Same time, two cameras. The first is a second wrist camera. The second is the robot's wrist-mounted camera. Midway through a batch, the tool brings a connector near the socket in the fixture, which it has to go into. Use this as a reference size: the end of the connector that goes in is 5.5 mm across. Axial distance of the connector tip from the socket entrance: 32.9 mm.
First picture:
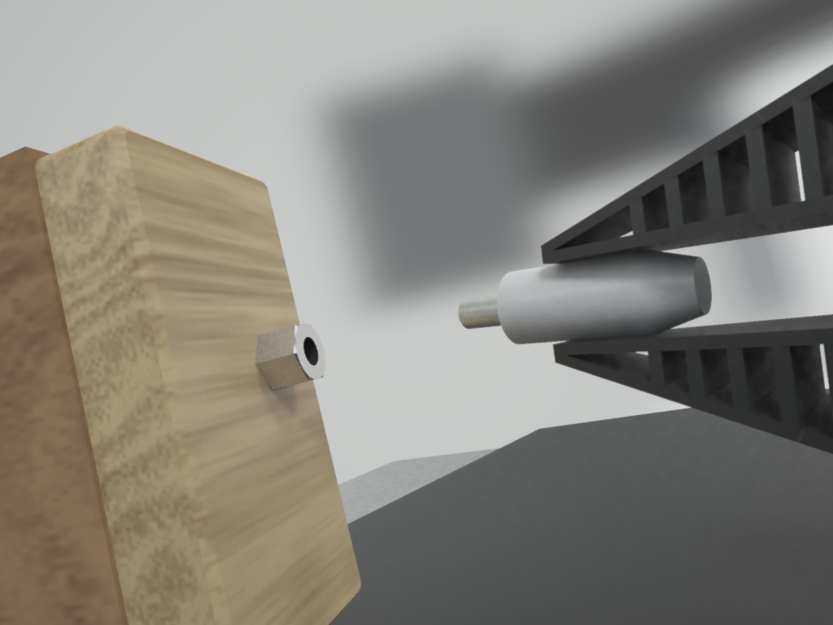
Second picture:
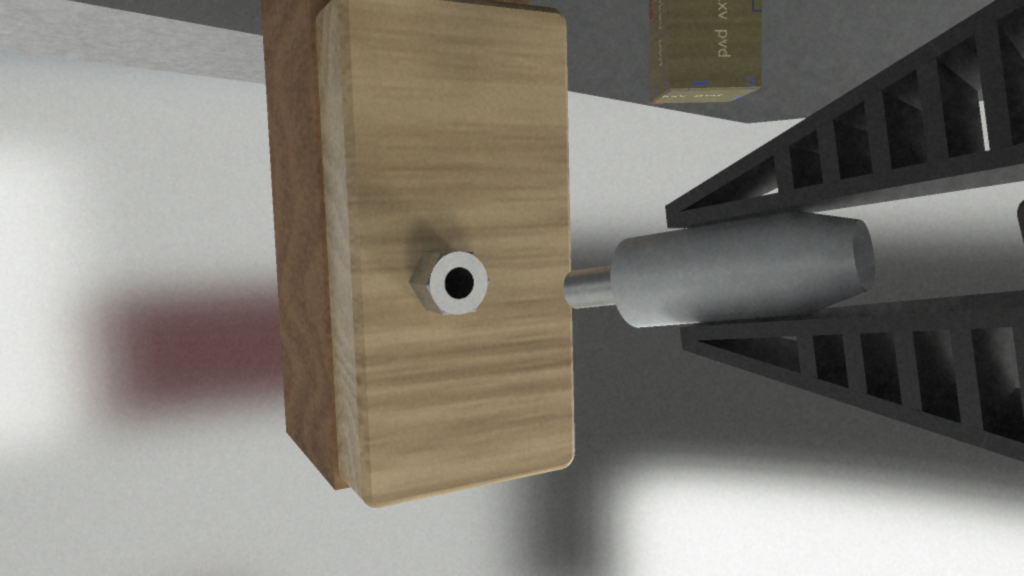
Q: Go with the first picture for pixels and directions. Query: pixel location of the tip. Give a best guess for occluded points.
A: (464, 314)

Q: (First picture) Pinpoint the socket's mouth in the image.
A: (310, 351)

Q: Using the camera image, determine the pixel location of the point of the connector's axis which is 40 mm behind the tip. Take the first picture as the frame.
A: (698, 286)

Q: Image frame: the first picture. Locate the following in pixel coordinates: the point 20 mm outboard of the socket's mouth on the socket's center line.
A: (402, 326)

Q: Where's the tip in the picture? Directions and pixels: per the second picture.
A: (570, 290)

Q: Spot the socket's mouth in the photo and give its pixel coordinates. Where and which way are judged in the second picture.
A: (459, 283)

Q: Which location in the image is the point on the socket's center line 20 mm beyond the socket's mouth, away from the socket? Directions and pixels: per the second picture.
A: (510, 292)

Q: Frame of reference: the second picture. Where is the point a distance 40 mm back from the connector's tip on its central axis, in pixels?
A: (858, 255)

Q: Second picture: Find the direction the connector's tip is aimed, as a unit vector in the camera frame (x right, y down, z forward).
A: [-0.76, 0.10, 0.64]

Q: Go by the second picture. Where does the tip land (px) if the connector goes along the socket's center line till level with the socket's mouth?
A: (474, 276)

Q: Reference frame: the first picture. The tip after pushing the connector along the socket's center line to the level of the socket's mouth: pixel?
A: (304, 357)

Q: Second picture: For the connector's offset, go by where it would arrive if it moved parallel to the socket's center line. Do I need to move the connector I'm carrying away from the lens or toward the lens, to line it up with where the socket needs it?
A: I need to move it toward the lens.

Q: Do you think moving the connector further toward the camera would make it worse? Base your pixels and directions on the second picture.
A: No

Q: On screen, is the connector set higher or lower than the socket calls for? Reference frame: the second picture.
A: higher

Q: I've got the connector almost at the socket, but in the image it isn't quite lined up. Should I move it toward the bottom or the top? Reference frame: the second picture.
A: bottom

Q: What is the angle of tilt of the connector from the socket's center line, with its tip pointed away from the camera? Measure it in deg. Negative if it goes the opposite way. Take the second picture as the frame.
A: -21

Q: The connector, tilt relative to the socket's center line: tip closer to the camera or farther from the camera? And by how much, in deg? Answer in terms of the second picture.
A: Closer, 21°
